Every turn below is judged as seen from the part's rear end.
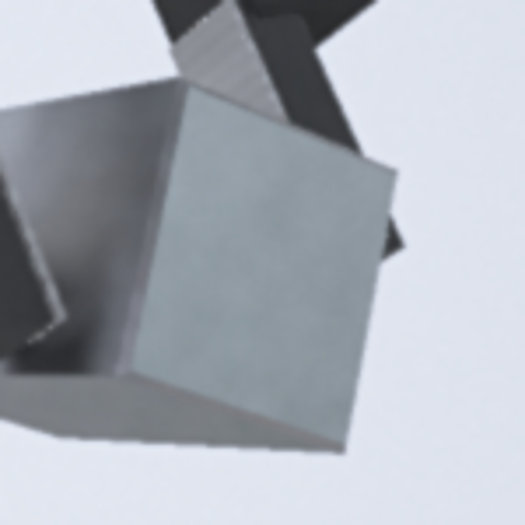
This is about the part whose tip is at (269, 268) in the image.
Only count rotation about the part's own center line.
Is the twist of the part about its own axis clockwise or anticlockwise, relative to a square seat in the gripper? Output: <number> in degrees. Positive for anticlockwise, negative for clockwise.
+25
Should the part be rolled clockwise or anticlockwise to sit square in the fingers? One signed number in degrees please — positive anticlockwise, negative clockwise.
-25
